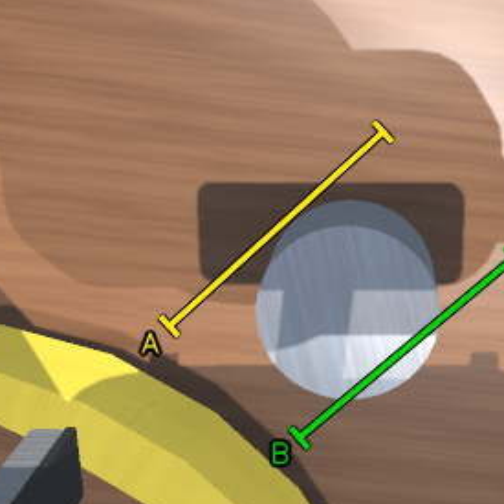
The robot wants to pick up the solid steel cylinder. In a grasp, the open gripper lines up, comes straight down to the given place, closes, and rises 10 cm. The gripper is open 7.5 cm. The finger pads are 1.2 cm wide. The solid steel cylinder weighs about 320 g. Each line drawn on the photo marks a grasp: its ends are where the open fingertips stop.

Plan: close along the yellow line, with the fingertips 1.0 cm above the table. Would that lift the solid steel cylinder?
No.
